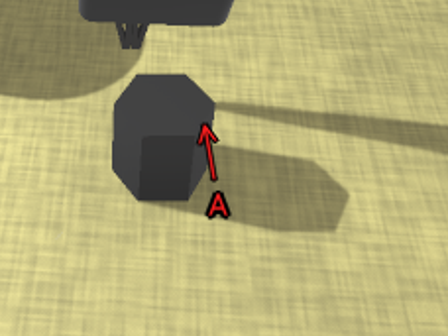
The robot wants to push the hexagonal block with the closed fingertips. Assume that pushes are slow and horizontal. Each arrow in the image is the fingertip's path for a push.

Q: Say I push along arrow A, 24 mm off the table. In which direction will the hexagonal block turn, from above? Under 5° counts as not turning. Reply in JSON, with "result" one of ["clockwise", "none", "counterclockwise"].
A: {"result": "counterclockwise"}
